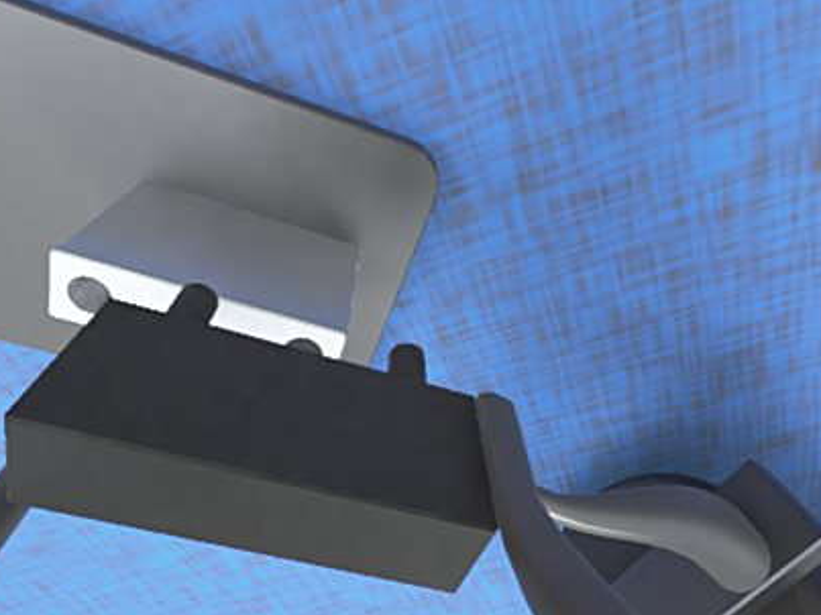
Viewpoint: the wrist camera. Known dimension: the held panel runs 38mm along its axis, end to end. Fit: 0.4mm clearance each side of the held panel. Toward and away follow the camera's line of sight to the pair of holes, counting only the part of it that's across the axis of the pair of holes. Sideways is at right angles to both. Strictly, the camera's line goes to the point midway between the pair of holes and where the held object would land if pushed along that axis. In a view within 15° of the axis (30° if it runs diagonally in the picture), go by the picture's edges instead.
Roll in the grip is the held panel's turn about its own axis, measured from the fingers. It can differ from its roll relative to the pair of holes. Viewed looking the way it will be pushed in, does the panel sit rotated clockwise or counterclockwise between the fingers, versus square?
clockwise

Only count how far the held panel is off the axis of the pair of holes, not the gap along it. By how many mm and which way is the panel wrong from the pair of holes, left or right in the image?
16.1 mm right

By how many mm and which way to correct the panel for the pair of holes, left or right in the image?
16.1 mm left

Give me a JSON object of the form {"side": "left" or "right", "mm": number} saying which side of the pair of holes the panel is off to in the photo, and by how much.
{"side": "right", "mm": 16.1}
